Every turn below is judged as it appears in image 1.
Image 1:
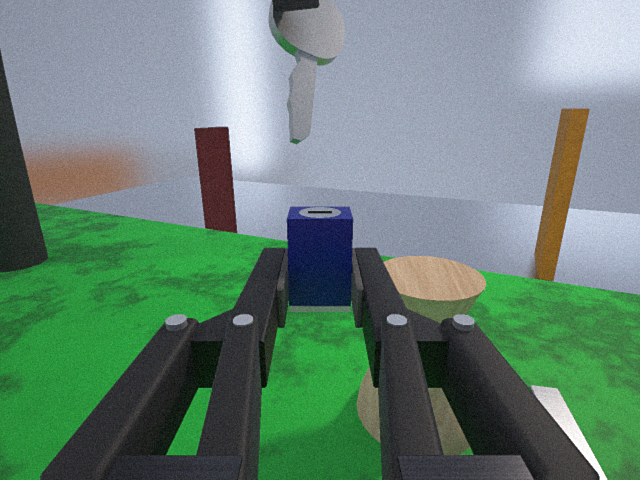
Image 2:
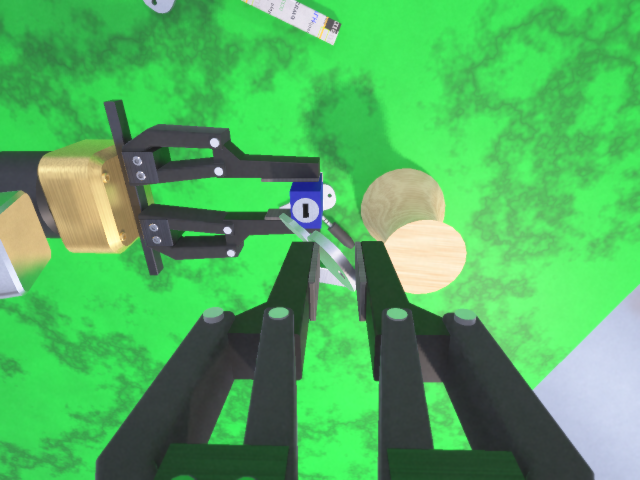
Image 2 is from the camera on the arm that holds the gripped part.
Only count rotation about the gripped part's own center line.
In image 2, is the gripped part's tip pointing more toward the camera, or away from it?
Away
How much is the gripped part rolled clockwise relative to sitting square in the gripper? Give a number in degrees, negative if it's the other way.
+25
